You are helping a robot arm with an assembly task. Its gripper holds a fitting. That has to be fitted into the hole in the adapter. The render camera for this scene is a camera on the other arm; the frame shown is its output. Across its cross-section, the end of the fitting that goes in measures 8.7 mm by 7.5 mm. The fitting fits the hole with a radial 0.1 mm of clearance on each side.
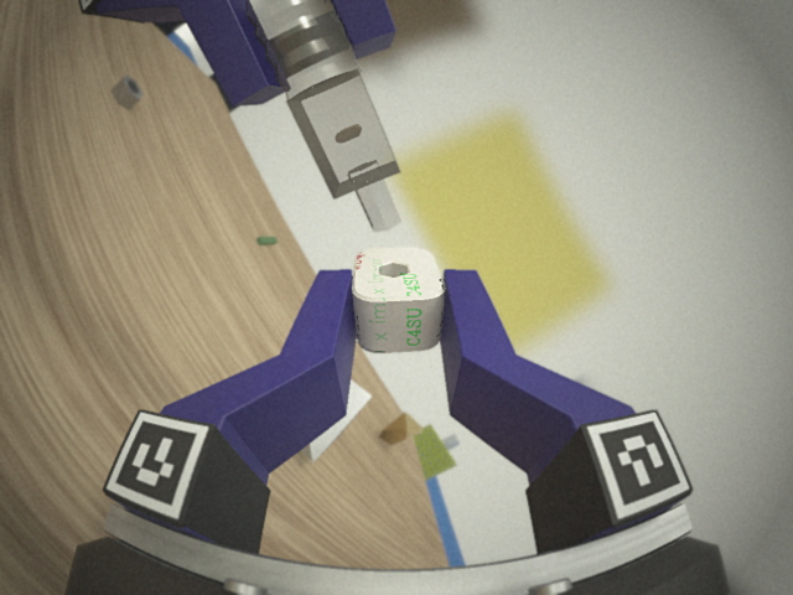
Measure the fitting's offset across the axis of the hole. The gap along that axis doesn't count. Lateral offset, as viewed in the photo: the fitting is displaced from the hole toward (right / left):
Left
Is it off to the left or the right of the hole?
left
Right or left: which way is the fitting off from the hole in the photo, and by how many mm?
Left, 1.4 mm
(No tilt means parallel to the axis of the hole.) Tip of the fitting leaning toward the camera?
No
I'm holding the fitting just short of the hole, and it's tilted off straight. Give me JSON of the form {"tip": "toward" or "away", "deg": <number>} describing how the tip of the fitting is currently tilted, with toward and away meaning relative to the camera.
{"tip": "away", "deg": 3}
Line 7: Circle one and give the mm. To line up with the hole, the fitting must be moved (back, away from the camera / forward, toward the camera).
Forward, toward the camera, 3.7 mm
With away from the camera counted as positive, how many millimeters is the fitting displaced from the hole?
3.7 mm
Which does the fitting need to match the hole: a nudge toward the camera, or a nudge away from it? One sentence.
It needs a nudge toward the camera.
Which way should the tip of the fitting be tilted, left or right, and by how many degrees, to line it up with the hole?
Left, 20 degrees
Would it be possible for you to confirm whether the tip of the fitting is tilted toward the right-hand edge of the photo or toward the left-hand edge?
It is tilted toward the right-hand edge.
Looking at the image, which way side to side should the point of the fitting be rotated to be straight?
Left
